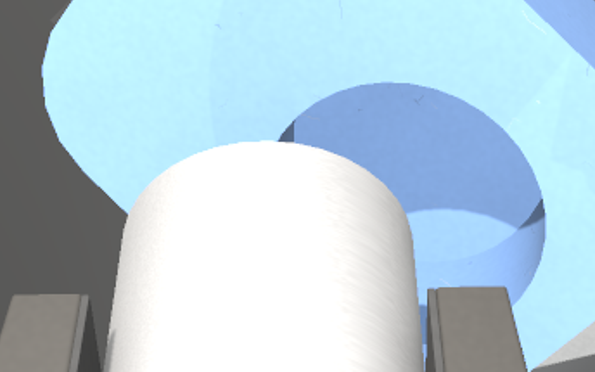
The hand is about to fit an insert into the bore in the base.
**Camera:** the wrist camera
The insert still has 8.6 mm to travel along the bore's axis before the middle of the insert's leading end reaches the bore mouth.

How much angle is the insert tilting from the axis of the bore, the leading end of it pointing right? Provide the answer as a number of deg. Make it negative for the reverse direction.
-16
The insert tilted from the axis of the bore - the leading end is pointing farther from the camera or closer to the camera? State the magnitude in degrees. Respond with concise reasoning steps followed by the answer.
If it were straight, the insert would be seen about 32° from end-on
It's seen about 46° from end-on
Its rear end leans 46 - 32 = 14° farther from the camera, so its leading end points closer to the camera
Answer: Closer, 14 deg
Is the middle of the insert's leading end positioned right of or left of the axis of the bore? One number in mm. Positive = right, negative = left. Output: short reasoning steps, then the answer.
Leading end at (267, 250), bore at (400, 216)
Gap along the axis ≈ 8.6 mm
Pushed straight in, it lands at (287, 205)
Its miss has a component of 109.2 px left
Scale that way ≈ 10.61 px/mm
Offset = 109.2 / 10.61 = 10.3 mm
Answer: -10.3
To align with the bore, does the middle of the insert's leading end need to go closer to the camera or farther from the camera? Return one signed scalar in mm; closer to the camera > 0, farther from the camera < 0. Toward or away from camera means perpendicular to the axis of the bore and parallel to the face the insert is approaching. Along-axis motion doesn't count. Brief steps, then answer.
Leading end at (267, 250), bore at (400, 216)
Gap along the axis ≈ 8.6 mm
Pushed straight in, it lands at (287, 205)
Its miss has a component of 30.8 px farther from the camera
Scale that way ≈ 9.36 px/mm
Offset = 30.8 / 9.36 = 3.3 mm
Answer: +3.3
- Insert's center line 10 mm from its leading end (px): (265, 340)
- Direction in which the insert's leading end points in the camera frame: [0.01, -0.51, 0.86]
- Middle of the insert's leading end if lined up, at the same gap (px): (386, 263)
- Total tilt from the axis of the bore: 20 deg
